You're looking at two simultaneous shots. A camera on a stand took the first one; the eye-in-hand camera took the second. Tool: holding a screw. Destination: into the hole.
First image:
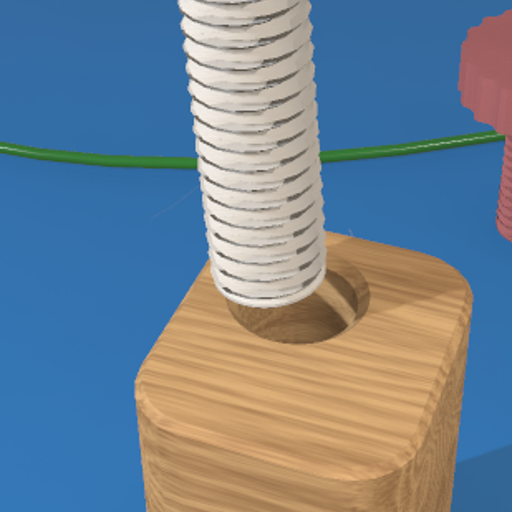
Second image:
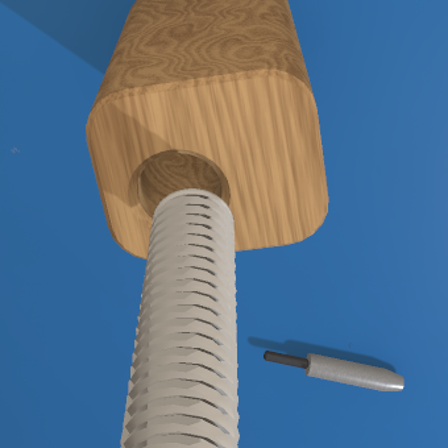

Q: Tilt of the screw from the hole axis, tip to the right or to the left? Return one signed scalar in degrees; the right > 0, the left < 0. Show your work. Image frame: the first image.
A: Tip at (269, 273)
50 mm back along its center line: (245, 13)
If it were straight, that would be at (266, 18)
The difference has a component of 21.0 px to the left
At about 6.73 px/mm, that's 21.0 / 6.73 = 3.1 mm
Its rear end leans asin(3.1 / 50) = 4° that way, so its tip points to the right
So: 4
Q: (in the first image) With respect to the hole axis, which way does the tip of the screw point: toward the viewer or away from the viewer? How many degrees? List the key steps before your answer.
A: Tip at (269, 273)
50 mm back along its center line: (245, 13)
If it were straight, that would be at (266, 18)
The difference has a component of 5.7 px away from the viewer
At about 3.33 px/mm, that's 5.7 / 3.33 = 1.7 mm
Its rear end leans asin(1.7 / 50) = 2° that way, so its tip points toward the viewer
So: Toward, 2°
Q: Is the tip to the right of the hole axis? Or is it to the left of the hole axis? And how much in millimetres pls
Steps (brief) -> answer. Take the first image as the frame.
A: Tip at (269, 273), hole at (297, 293)
Gap along the axis ≈ 5.9 mm
Pushed straight in, it lands at (270, 299)
Its miss has a component of 27.8 px to the left
Scale that way ≈ 5.77 px/mm
Offset = 27.8 / 5.77 = 4.8 mm
So: Left, 4.8 mm
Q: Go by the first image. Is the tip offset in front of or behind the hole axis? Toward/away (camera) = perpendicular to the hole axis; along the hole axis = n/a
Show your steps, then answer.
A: The first image: tip at (269, 273), hole at (297, 293)
The second image: tip at (193, 220), hole at (179, 195)
Let g be the gap along the axis, d the offset away from the first image's camera, and s the offset to the right in the first image
s ≈ -4.8 mm
In the first image it looks 3.4 mm out along the axis: 0.75 g + 0.67 d + 0.01 s = 3.4
In the second image it looks 4.0 mm across the axis (right is positive): -0.81 d - 0.59 s = 4.0
Solving: g = 5.9 mm, d = -1.4 mm
So: In front
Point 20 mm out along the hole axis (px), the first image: (298, 203)
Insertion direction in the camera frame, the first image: [0.02, 0.81, 0.58]
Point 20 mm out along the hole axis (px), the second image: (174, 241)
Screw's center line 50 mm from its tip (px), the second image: (183, 386)
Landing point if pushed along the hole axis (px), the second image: (194, 207)
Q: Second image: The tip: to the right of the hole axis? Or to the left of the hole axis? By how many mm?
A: Right, 4.0 mm
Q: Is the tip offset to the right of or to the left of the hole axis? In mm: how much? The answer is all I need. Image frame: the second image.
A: Right, 4.0 mm
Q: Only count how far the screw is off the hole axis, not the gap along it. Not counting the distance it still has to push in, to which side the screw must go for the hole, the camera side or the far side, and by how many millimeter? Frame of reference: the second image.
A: To the camera side, 3.1 mm.
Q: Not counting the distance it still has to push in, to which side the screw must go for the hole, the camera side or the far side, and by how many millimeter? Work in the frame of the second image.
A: To the camera side, 3.1 mm.
